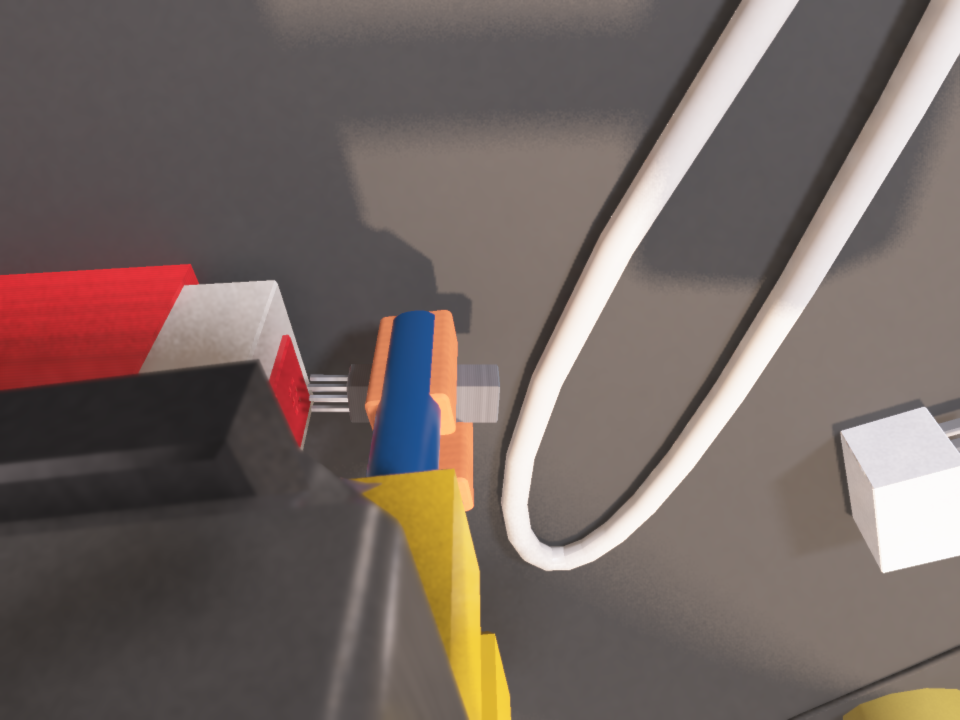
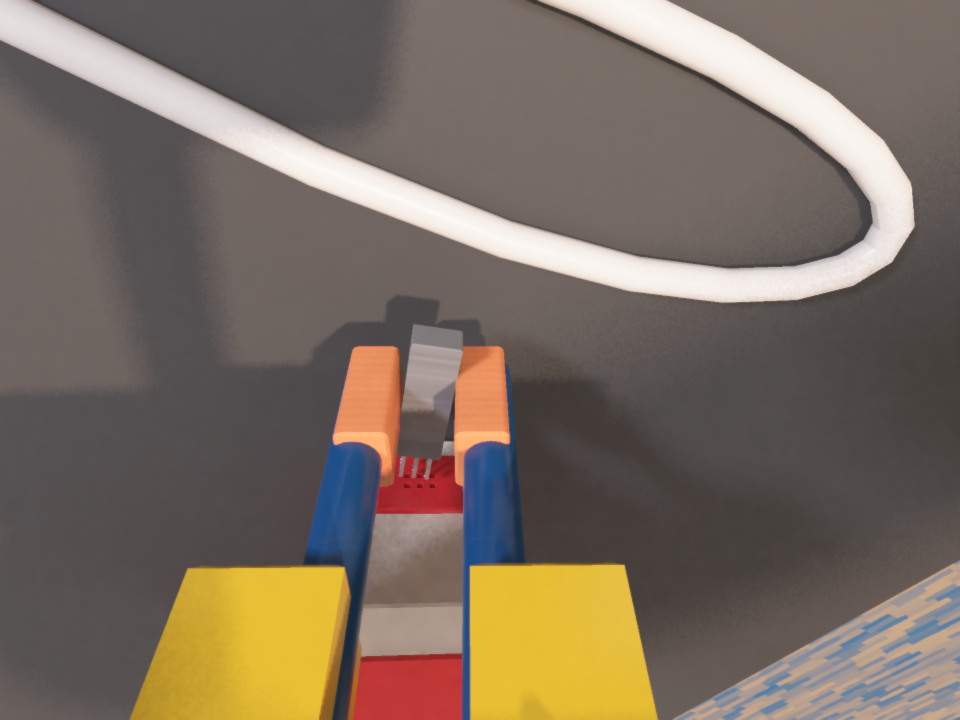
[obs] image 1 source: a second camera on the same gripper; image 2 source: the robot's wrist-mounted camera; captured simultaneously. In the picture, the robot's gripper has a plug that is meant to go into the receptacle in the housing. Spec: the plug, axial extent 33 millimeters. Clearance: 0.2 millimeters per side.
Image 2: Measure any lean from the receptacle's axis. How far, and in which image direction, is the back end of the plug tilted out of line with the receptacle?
5.1° to the right
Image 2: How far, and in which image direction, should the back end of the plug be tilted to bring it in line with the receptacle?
5.1° to the left
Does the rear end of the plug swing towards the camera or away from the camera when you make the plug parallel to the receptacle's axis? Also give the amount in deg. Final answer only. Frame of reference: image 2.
0.5° towards
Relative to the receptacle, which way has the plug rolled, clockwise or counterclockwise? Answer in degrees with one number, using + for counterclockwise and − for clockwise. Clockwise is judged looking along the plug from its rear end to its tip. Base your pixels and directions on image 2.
-3.7
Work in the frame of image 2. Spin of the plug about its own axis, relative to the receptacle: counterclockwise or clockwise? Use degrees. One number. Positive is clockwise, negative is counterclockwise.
3.7
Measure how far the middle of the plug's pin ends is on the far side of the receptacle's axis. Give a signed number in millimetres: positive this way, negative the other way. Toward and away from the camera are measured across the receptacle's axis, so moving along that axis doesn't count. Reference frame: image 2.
-0.8
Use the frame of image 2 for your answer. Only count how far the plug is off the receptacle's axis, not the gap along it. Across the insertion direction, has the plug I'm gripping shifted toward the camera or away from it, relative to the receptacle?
It has shifted toward the camera.
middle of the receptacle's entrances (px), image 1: (294, 396)
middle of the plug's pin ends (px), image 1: (311, 393)
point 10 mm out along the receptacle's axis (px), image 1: (349, 393)
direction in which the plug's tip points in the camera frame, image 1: [-1.00, -0.01, -0.05]
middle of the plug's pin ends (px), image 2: (413, 471)
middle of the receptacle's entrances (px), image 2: (420, 480)
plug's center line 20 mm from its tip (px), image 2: (427, 396)
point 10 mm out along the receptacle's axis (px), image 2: (422, 445)
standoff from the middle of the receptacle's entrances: 3.4 mm
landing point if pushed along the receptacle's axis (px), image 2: (413, 482)
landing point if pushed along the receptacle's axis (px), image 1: (292, 394)
